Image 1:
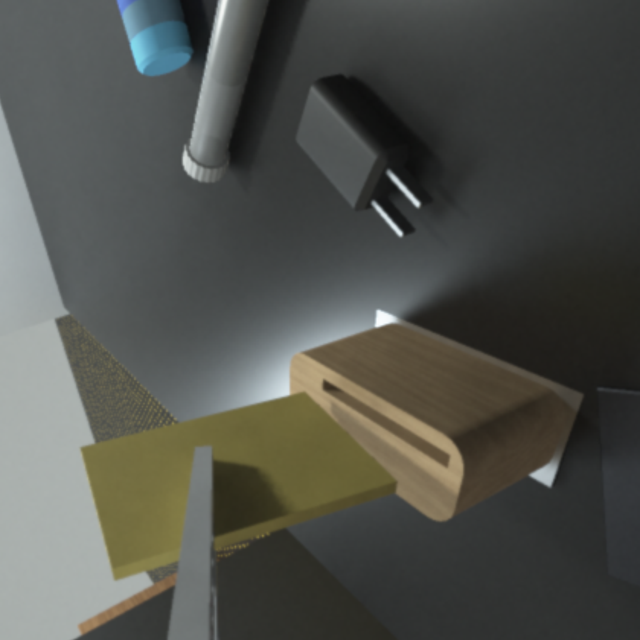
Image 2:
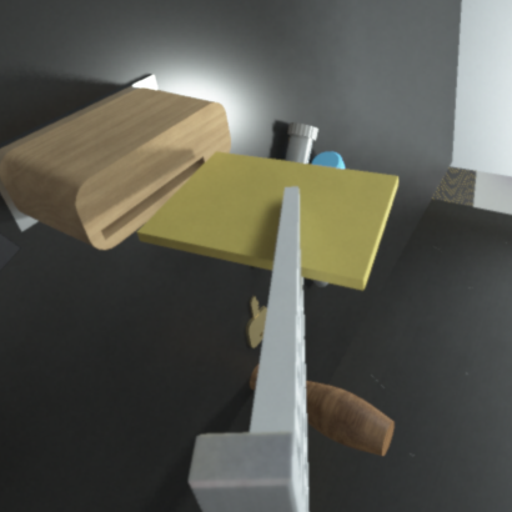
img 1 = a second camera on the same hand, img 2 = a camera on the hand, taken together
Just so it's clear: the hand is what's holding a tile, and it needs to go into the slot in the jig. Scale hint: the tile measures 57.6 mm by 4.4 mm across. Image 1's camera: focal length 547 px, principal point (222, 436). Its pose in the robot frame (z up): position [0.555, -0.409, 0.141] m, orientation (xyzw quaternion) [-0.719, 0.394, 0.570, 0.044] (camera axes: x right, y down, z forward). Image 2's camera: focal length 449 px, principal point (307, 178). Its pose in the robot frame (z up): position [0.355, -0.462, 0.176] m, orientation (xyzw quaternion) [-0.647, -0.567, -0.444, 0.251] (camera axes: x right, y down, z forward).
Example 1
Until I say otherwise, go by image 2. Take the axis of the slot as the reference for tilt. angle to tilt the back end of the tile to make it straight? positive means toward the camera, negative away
+7°
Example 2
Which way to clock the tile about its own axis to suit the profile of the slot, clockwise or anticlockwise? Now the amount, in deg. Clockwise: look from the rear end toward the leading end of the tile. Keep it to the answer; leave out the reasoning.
0 degrees
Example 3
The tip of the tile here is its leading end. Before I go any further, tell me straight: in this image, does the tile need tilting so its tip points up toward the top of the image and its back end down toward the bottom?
Yes
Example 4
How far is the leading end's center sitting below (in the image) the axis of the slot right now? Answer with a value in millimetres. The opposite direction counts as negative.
-4.2
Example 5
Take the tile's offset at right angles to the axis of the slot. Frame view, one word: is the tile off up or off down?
up
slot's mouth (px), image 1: (378, 418)
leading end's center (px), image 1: (345, 435)
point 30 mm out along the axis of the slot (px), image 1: (305, 448)
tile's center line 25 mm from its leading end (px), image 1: (276, 455)
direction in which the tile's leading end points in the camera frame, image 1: [0.94, -0.25, 0.25]
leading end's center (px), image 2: (181, 191)
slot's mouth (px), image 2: (159, 194)
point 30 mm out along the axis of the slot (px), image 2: (214, 213)
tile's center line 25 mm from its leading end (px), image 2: (236, 200)
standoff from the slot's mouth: 11.8 mm
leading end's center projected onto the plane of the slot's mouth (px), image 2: (161, 184)
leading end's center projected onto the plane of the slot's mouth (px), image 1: (372, 424)
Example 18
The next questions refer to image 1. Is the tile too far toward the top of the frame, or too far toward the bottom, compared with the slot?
Too far toward the bottom
